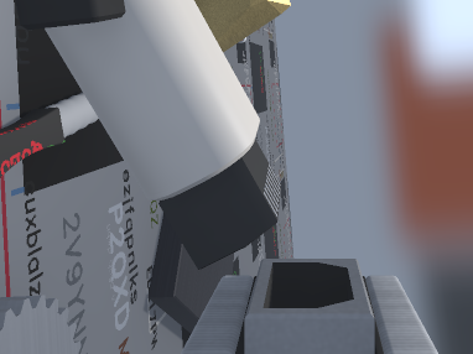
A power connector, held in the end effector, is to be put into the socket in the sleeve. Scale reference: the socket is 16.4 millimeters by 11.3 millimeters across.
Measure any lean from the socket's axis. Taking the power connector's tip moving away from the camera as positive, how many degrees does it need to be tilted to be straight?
-11°

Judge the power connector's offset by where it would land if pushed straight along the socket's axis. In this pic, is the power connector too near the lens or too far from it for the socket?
Too near

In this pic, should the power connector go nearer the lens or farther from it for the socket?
Farther

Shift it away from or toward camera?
Away

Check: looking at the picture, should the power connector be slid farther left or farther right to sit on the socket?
Farther right

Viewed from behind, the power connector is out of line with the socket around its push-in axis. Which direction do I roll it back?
Counterclockwise

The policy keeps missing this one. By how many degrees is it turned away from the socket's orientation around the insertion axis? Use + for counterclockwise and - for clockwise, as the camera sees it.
-2°

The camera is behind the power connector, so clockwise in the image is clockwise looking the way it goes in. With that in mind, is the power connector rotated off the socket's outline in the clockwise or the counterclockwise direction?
It's rotated off in the clockwise direction.

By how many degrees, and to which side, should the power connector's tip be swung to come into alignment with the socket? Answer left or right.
28 degrees, left
